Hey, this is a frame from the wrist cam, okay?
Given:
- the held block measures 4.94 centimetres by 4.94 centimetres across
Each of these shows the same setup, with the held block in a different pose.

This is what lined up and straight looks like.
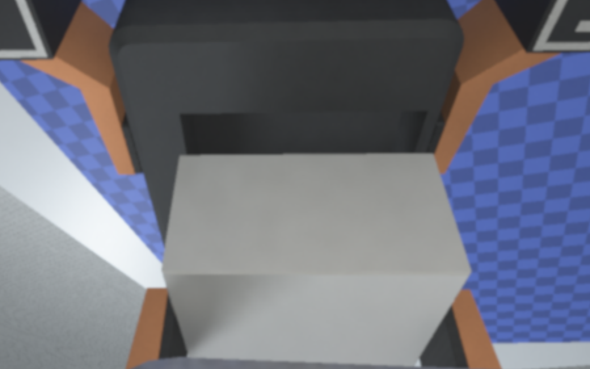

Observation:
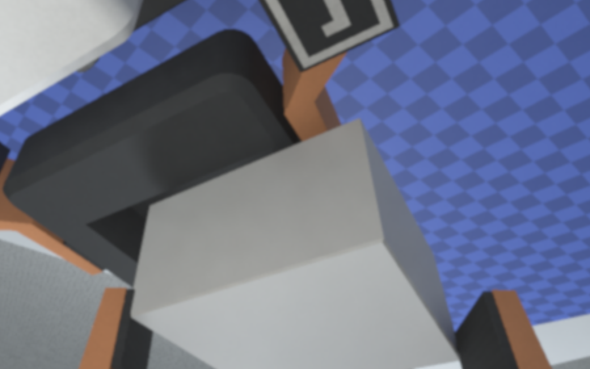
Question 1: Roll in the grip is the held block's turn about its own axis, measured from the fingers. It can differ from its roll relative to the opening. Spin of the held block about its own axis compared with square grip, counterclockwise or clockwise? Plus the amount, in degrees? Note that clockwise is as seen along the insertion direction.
counterclockwise, 30°
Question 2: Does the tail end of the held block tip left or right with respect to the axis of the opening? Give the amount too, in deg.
0°
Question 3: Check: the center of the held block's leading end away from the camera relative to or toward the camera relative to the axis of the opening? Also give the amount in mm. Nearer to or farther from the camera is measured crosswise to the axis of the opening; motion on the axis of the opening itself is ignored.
toward, 11.5 mm
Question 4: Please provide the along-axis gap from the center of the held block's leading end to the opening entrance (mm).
2.3 mm

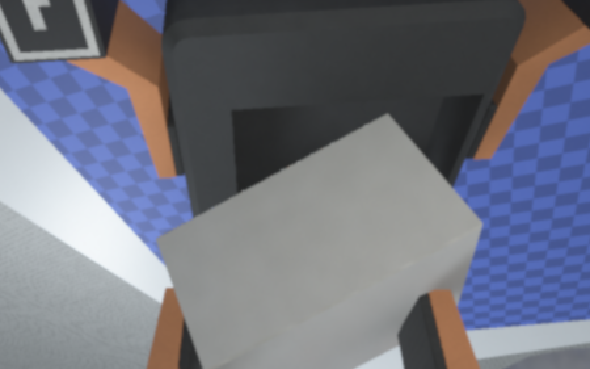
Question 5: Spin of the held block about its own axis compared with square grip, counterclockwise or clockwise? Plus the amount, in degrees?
counterclockwise, 15°
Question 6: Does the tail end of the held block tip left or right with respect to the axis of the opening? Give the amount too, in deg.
right, 18°
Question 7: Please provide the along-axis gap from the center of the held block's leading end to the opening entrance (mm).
11.8 mm

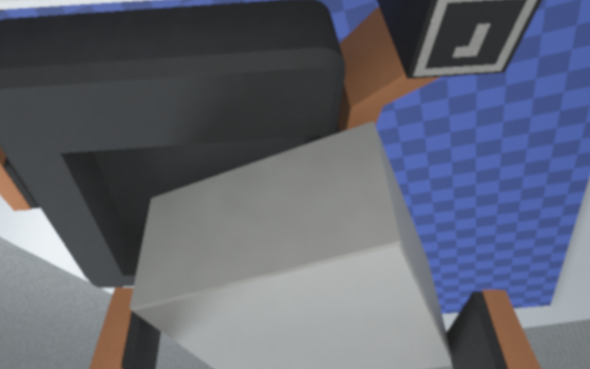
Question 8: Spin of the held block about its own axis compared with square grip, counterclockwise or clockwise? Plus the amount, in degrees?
counterclockwise, 25°
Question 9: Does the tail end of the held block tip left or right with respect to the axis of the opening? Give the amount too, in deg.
left, 5°
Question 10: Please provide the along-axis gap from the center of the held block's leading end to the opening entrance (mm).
5.1 mm

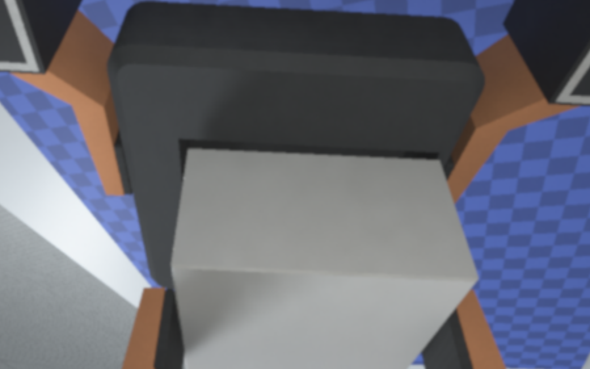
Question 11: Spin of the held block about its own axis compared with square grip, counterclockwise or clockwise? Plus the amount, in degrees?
clockwise, 4°
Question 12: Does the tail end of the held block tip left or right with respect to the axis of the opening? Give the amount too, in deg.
right, 1°
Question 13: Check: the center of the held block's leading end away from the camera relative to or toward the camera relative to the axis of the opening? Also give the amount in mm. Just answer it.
toward, 0.6 mm
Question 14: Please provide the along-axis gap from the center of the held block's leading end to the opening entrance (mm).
1.5 mm

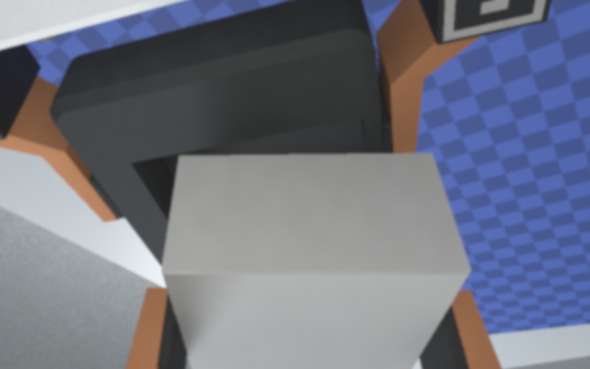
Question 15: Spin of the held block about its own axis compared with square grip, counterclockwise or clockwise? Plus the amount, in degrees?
0°
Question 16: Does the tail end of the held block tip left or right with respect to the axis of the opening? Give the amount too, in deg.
0°
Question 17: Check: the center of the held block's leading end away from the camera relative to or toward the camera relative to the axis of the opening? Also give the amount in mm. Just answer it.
toward, 3.8 mm
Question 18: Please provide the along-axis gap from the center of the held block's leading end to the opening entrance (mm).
7.5 mm
